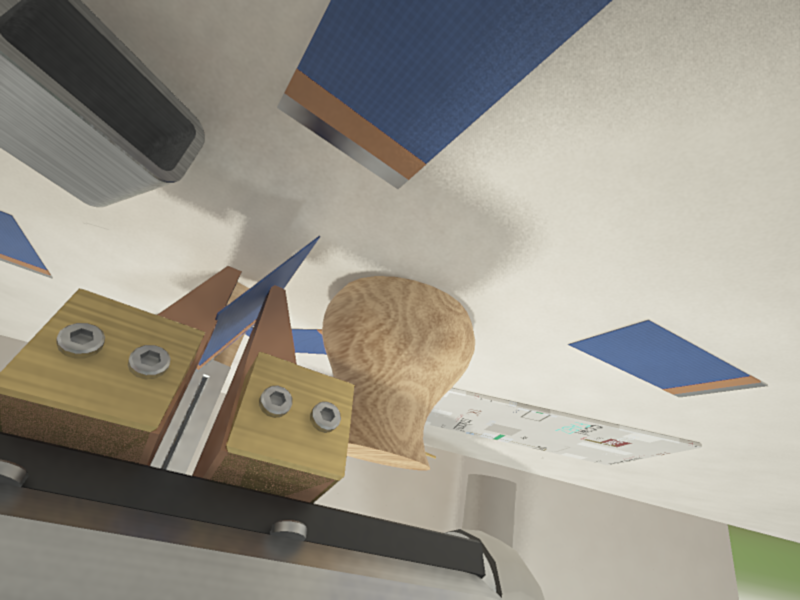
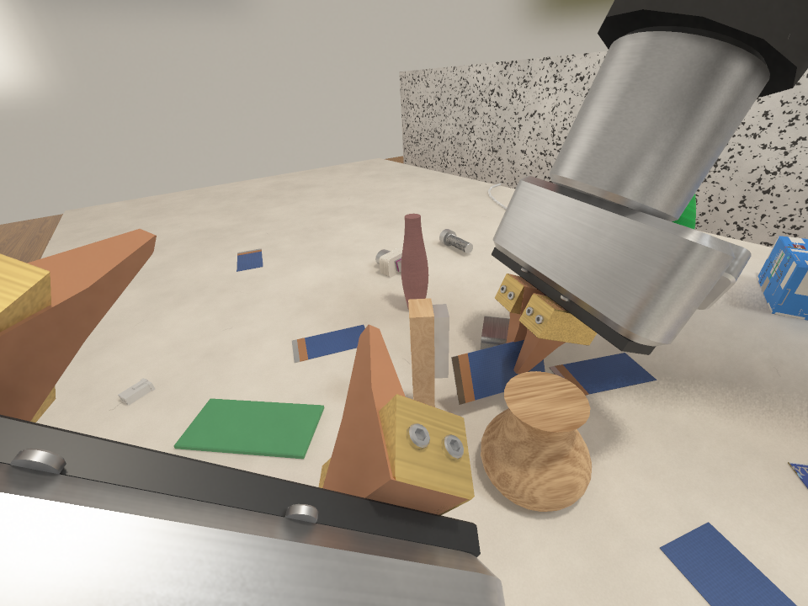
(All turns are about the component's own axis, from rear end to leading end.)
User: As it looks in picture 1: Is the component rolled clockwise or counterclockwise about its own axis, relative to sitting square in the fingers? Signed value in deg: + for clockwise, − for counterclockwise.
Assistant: +26
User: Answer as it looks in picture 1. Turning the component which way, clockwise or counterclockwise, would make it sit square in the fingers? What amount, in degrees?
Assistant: Counterclockwise, 26 deg
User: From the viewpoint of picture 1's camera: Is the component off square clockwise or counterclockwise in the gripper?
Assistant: Clockwise
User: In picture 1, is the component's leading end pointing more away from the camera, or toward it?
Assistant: Away
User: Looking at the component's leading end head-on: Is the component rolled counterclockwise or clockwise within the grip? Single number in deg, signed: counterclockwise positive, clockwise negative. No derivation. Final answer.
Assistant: +26
